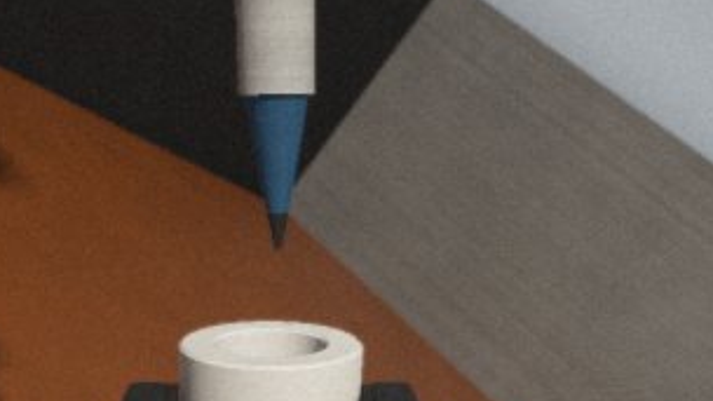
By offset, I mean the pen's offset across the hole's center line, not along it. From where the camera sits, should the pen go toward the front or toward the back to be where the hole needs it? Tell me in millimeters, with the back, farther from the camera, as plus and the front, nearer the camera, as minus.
+2.7 mm

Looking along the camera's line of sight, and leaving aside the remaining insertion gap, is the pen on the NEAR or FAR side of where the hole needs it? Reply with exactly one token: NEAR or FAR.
NEAR

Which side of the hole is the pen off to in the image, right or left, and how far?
Right, 0.8 mm
